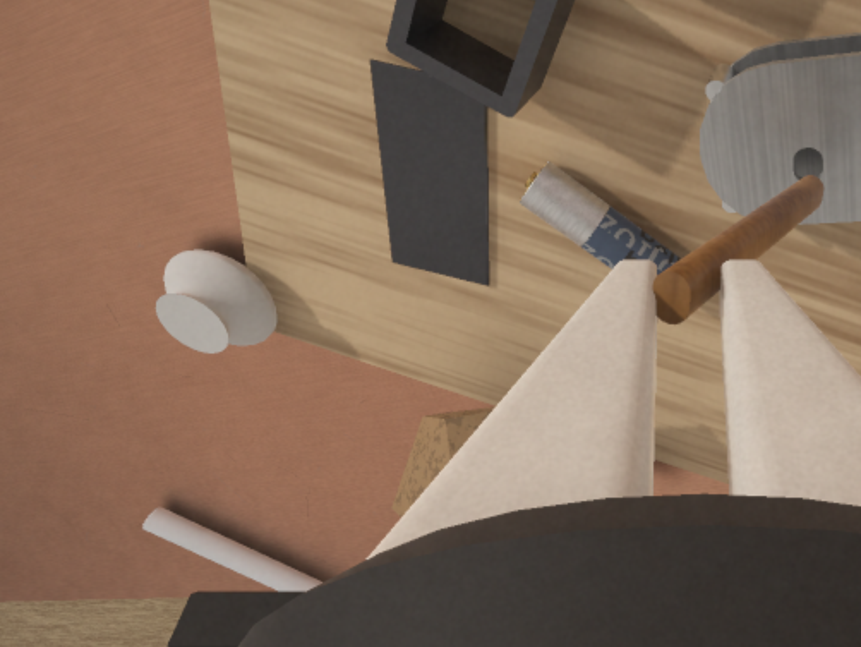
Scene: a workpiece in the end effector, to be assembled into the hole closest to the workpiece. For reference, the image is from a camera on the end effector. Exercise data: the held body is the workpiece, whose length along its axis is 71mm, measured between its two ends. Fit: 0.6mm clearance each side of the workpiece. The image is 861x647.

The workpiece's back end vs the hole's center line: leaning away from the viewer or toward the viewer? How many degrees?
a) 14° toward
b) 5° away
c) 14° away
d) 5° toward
a

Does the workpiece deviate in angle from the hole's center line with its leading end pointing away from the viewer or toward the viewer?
Away

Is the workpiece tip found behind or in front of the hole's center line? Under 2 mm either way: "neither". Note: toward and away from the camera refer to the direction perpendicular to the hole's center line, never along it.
neither

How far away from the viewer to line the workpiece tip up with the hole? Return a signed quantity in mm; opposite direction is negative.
0

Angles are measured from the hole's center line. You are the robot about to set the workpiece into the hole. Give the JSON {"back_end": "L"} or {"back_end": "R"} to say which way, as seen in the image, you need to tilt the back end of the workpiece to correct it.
{"back_end": "R"}

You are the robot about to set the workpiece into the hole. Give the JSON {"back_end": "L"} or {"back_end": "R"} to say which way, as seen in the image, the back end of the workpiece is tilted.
{"back_end": "L"}

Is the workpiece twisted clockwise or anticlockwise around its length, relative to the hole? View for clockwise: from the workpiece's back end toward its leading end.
Clockwise

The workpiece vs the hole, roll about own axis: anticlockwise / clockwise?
Clockwise

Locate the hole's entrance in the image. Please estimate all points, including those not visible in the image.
(808, 165)

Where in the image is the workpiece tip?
(809, 193)

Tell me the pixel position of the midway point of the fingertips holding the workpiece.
(688, 284)

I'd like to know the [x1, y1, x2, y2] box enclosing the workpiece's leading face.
[796, 175, 823, 211]

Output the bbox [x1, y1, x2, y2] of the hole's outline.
[792, 147, 823, 183]

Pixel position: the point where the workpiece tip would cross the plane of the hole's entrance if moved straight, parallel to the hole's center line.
(812, 166)

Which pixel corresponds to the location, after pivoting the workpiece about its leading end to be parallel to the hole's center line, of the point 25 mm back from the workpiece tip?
(803, 252)
